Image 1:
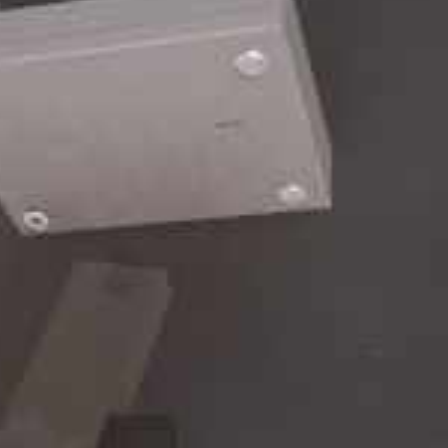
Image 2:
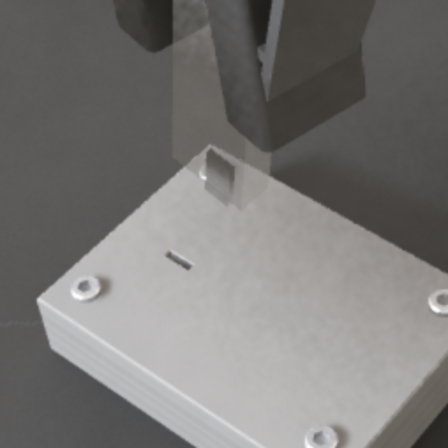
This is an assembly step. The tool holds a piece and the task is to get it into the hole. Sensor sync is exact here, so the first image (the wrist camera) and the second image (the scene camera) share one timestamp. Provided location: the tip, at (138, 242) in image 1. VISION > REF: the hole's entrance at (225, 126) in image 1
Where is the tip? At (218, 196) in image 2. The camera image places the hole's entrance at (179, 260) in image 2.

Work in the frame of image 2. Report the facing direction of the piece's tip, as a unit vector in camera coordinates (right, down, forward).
[-0.08, 0.61, 0.79]
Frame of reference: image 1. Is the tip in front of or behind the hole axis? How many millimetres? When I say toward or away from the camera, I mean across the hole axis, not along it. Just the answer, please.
4 mm behind
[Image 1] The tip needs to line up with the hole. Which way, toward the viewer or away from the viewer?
Toward
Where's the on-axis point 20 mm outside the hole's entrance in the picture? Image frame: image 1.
(212, 226)
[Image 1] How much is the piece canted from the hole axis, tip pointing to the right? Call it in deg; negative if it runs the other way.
10.0
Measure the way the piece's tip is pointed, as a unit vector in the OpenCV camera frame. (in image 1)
[0.26, -0.71, 0.66]
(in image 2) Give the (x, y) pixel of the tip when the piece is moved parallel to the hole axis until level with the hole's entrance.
(232, 292)
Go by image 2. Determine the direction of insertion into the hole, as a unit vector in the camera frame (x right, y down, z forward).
[0.05, 0.71, 0.71]
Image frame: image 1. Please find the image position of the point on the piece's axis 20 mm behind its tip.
(89, 362)
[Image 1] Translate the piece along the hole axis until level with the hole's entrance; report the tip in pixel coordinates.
(159, 133)
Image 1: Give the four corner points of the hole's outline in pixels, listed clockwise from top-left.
(209, 125), (239, 121), (240, 127), (211, 130)
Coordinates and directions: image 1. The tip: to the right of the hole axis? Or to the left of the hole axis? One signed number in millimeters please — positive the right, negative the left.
-10
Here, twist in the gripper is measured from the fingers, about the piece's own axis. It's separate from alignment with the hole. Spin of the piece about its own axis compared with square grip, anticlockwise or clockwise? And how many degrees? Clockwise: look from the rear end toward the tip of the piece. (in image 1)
11.7° anticlockwise
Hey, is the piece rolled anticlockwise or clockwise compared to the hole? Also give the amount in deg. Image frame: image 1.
2.9° clockwise
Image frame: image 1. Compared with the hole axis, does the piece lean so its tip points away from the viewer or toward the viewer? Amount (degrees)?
2.9° toward
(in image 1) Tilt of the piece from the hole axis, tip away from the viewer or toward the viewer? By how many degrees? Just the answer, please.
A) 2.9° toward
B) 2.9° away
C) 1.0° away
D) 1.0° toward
A
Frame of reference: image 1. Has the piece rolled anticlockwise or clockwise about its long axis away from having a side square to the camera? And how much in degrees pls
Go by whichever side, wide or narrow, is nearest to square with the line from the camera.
Unclear from this view: somewhere between 8.0° anticlockwise and 43.0° anticlockwise. A closer look or another angle would help.
